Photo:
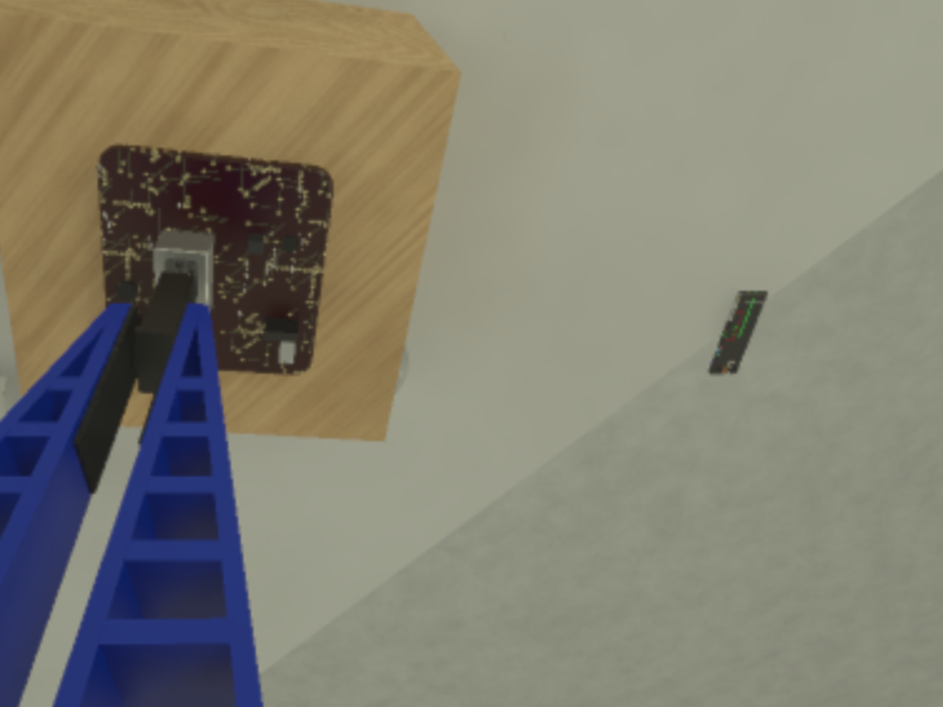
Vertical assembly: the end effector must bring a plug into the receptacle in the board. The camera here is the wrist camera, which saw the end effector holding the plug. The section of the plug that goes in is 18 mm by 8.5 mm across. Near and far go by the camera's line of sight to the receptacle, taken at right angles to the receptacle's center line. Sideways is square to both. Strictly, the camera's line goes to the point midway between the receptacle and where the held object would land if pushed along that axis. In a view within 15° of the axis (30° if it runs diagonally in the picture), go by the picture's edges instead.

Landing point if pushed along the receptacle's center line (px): (181, 288)
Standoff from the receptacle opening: 5.6 mm
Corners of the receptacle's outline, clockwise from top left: (164, 258), (198, 261), (197, 317), (165, 315)
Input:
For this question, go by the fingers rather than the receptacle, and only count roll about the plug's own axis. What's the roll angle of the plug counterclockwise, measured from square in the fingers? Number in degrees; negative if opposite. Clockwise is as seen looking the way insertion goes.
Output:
-6.5
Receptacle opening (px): (181, 288)
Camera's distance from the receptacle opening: 18.7 cm
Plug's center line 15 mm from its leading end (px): (165, 336)
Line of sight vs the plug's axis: 39.2°
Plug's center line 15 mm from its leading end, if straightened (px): (167, 331)
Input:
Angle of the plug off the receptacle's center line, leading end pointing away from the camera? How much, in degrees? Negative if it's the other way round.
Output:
-5.6
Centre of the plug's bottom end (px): (178, 299)
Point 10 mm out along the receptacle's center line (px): (174, 308)
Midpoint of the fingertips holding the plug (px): (164, 328)
